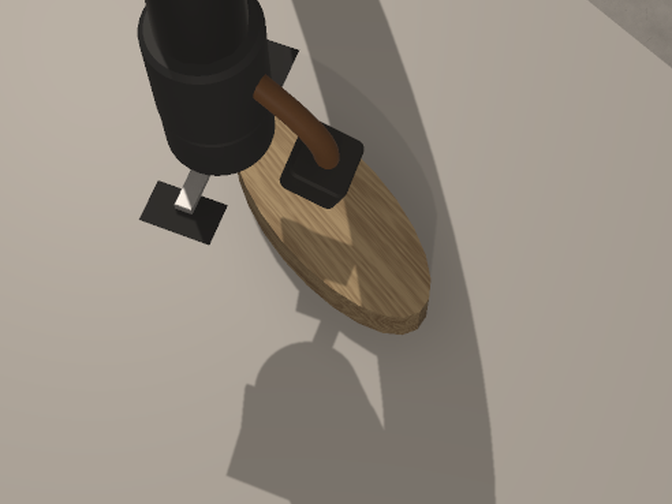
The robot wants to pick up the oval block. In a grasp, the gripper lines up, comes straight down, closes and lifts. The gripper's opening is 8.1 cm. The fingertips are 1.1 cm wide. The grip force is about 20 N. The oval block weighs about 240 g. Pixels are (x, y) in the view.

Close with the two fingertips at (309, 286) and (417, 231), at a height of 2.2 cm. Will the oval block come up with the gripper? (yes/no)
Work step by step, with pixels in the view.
Way in: clear.
The fingers overlap it by 1.3 cm from their tips.
Width at the pads: 7.4 cm
Once gripped, the pads press on it about 10° from head-on.
Weight: about 240 g
Center of mass: (329, 216), 4.0 cm horizontally from the middle of where it's gripped
The pads can hold that.
Answer: yes
